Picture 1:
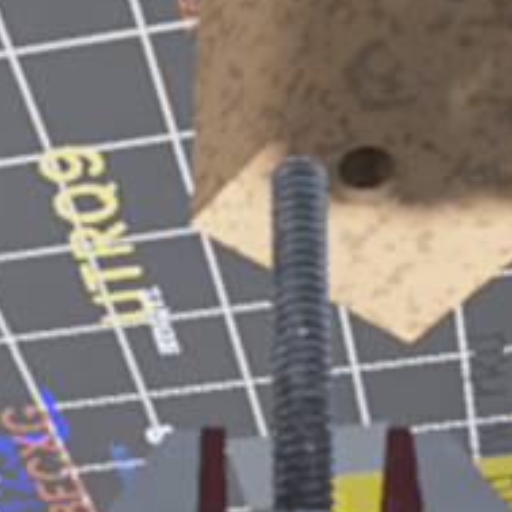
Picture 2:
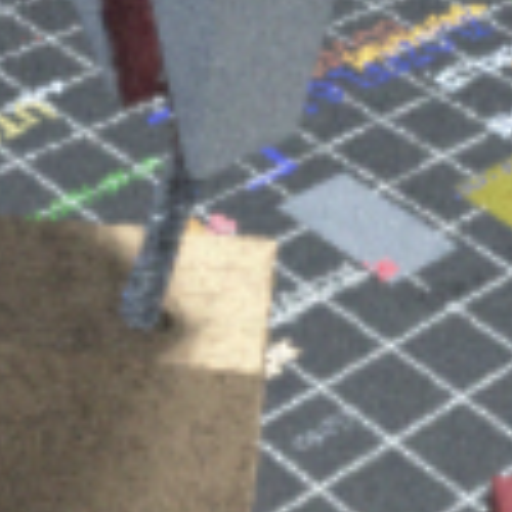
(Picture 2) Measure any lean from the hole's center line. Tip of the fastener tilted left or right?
Left
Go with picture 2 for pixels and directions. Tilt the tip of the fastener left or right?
Right
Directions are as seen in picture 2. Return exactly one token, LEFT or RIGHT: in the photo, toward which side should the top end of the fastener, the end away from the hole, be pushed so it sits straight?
LEFT
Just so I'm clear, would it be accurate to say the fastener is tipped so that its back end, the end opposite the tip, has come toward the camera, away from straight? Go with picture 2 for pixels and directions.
No
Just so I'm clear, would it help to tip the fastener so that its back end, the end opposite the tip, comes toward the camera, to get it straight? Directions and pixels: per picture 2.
Yes
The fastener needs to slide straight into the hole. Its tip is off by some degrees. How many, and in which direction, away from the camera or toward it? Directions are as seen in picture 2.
7.9 degrees, toward the camera.
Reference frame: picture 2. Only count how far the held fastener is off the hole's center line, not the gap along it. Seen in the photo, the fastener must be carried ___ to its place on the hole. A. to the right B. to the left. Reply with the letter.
A
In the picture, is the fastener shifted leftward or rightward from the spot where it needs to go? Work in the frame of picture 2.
It's shifted leftward.
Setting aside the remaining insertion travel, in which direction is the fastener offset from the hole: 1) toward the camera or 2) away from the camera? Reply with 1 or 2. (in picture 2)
1
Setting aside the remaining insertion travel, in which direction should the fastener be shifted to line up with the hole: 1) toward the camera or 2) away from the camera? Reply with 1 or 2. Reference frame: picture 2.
2
